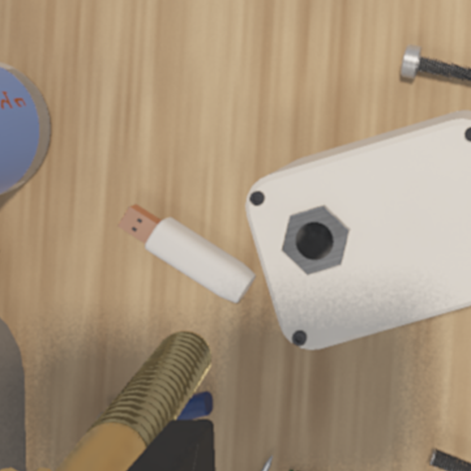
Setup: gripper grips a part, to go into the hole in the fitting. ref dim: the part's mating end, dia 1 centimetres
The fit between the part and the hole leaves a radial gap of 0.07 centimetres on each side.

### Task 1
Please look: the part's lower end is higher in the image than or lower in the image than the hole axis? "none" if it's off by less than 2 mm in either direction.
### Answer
none
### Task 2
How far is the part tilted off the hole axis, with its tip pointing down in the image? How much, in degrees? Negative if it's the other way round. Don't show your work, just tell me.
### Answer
-3
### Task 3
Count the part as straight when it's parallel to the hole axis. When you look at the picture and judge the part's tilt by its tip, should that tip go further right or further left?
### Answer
The tip should go further right.
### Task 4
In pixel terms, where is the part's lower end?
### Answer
(185, 355)
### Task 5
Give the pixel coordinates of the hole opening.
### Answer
(314, 241)
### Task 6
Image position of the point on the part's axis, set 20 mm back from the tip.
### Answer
(140, 416)
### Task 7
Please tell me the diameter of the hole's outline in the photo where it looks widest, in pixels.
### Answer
39 px
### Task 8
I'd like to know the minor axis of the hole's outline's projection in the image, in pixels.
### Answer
38 px
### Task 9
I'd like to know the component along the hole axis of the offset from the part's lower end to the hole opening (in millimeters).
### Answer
79.9 mm
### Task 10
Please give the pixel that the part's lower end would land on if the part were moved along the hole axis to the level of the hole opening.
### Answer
(300, 242)
